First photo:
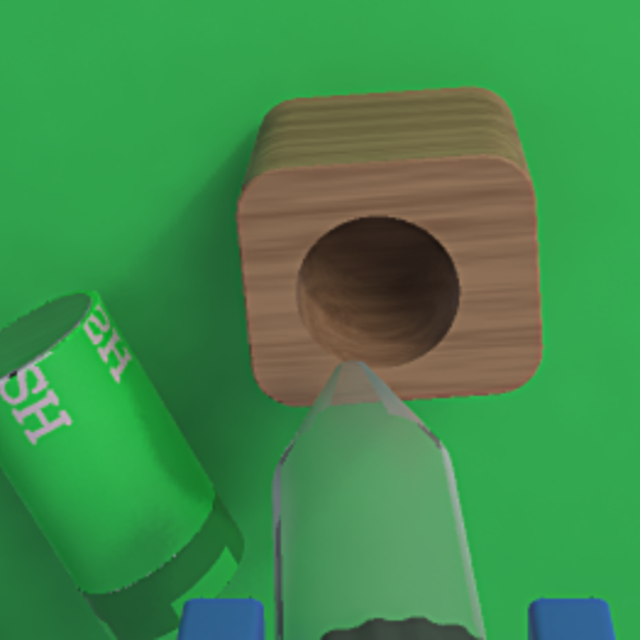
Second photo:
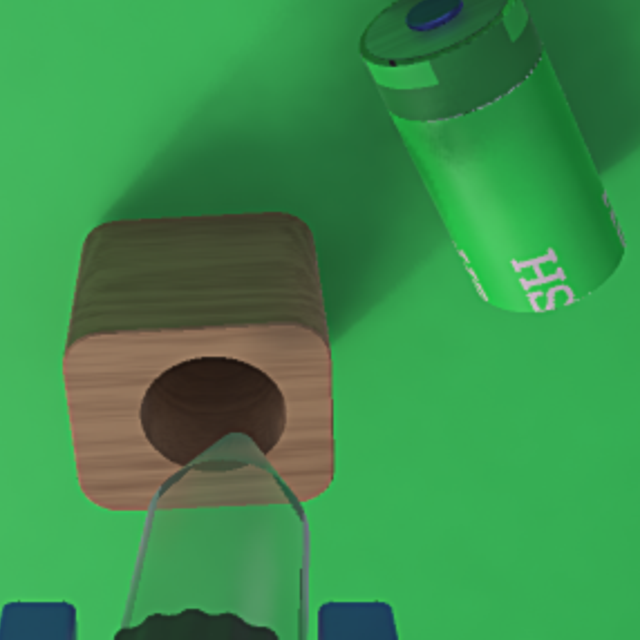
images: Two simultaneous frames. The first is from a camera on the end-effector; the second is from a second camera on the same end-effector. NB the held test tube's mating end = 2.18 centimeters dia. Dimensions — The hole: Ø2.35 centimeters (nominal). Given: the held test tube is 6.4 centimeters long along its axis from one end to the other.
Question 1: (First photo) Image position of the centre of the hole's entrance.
[377, 293]
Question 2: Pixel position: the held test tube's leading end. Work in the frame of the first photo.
[351, 376]
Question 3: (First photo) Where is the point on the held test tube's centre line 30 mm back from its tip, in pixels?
[370, 553]
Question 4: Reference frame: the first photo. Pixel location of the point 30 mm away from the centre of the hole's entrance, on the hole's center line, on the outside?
[376, 406]
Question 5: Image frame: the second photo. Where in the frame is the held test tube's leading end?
[237, 448]
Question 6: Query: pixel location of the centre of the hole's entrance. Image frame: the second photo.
[213, 415]
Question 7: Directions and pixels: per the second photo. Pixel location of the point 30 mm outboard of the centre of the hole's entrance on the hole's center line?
[214, 566]
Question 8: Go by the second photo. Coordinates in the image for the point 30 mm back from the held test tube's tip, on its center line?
[220, 586]
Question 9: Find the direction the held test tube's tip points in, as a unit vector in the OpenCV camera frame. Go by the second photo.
[0.10, -0.23, 0.97]
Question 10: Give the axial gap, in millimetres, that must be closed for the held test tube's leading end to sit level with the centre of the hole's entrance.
13.4 mm
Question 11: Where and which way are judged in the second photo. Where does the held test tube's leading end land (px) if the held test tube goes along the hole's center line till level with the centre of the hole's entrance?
[235, 388]
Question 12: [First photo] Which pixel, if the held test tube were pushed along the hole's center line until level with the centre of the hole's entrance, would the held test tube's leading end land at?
[354, 328]
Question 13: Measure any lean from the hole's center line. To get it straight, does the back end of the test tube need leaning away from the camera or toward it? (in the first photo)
Toward the camera
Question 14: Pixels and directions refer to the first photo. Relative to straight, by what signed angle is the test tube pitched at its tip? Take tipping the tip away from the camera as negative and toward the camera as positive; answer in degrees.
+10°
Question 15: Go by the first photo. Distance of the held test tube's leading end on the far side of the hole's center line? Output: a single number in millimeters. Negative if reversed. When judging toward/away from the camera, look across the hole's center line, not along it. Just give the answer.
+5.6
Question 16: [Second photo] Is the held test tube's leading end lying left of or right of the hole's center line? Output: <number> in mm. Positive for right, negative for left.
+3.5
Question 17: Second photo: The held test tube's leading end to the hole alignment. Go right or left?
left
